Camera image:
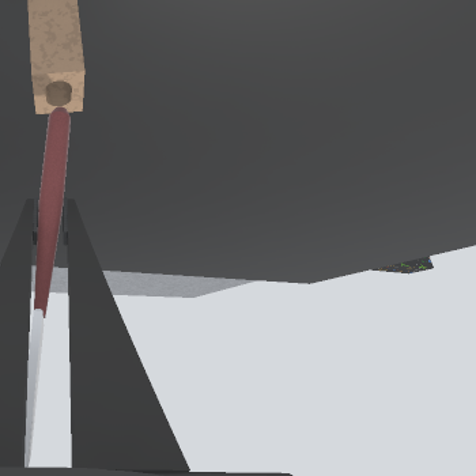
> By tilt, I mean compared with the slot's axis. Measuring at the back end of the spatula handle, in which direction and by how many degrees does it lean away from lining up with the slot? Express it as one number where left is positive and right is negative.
+9°
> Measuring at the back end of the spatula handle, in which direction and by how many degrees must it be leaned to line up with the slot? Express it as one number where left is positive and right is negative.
-9°
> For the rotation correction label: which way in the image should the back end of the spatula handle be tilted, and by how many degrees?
Right, 9°
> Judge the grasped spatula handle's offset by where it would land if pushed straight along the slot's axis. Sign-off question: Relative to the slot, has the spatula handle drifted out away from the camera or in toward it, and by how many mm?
In toward the camera, 2.2 mm
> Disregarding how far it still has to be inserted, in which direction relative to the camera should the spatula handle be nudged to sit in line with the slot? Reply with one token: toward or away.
away
